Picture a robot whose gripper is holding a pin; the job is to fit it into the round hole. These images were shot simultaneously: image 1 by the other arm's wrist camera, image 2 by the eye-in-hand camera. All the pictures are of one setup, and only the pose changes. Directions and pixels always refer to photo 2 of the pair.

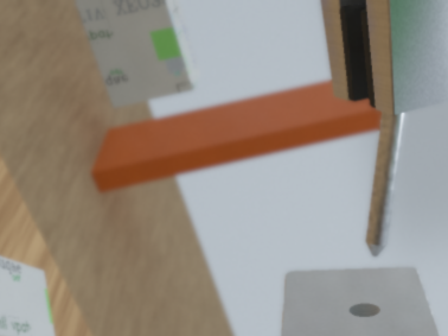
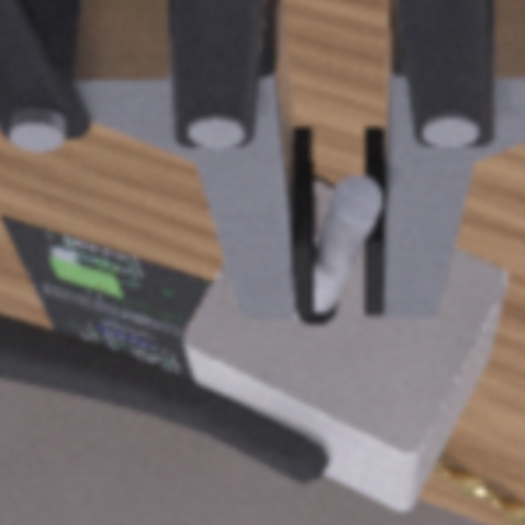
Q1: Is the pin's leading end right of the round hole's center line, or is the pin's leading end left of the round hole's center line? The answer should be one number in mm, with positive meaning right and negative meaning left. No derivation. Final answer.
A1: 0.4

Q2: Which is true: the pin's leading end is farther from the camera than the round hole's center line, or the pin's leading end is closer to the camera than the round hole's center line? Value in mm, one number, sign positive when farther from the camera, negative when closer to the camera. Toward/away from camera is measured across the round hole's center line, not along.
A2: -2.8

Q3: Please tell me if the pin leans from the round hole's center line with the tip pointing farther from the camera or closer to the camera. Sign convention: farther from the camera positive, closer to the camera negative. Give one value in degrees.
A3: 12
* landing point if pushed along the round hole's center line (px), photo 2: (320, 323)
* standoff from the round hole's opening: 10.5 mm

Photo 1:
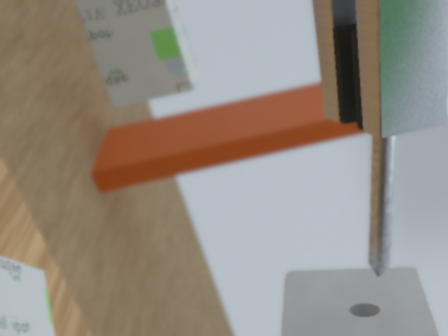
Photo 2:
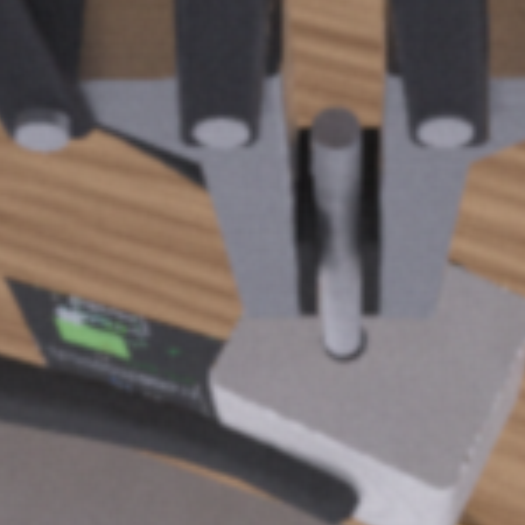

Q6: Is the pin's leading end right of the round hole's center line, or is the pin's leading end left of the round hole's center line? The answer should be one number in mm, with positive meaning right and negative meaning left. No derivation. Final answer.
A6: -0.2

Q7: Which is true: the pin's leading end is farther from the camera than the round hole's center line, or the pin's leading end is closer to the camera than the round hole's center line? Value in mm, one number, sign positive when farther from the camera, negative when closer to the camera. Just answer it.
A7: -3.2

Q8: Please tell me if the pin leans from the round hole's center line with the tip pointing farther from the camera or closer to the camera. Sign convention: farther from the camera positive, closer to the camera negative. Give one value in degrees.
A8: 2
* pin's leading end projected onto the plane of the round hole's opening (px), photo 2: (343, 363)
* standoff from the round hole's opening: 6.6 mm

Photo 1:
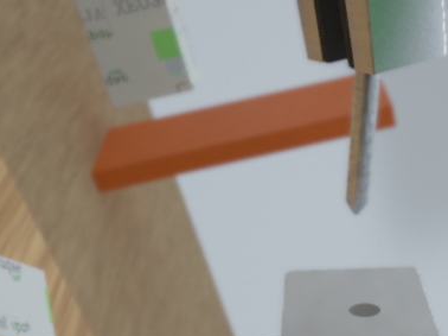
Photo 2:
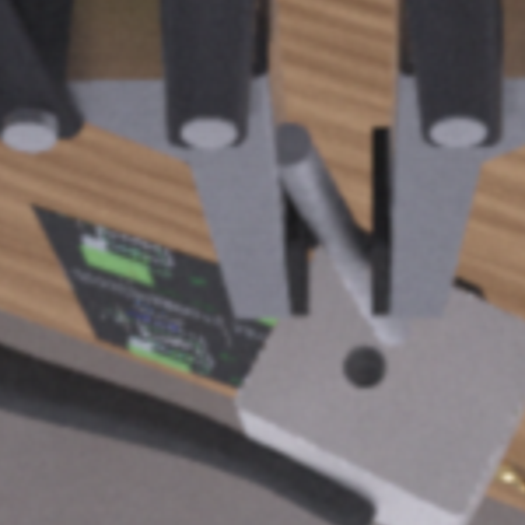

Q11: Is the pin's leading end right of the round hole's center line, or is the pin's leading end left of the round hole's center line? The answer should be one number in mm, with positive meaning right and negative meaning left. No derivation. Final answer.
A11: 4.1

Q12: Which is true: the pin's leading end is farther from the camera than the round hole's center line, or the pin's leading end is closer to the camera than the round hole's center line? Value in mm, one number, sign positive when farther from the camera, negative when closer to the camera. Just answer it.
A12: -0.7

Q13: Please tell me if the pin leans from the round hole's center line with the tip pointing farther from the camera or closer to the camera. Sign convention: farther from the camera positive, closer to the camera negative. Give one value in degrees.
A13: 0
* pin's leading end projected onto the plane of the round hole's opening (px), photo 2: (395, 372)
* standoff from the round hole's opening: 18.4 mm
